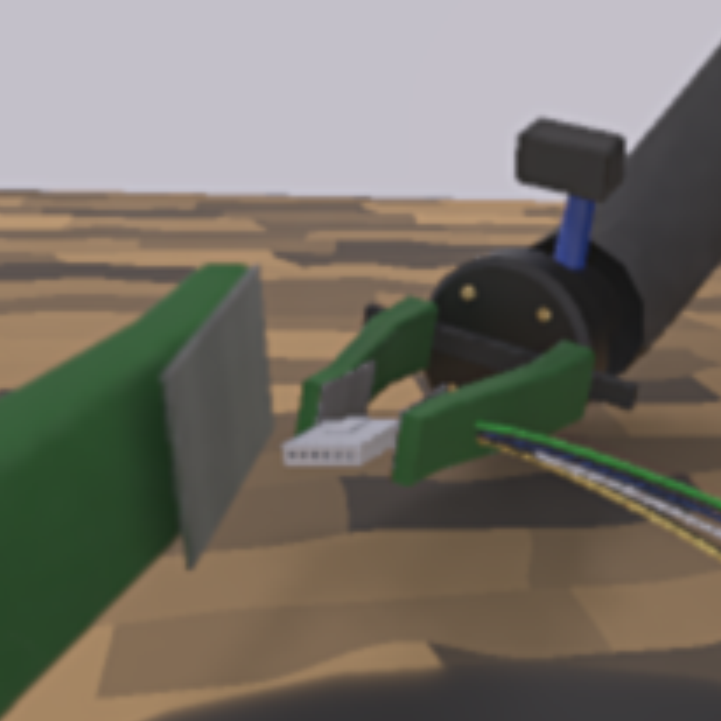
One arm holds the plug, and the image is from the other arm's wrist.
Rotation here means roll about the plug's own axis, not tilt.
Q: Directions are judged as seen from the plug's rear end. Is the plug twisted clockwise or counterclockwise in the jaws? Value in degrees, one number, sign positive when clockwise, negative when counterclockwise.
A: 18
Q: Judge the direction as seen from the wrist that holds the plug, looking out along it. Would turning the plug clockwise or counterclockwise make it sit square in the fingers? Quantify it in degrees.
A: Counterclockwise, 18 degrees
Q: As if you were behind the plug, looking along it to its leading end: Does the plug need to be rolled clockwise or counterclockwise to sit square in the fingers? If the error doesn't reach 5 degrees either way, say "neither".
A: Counterclockwise
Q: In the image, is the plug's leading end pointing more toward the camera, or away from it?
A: Toward
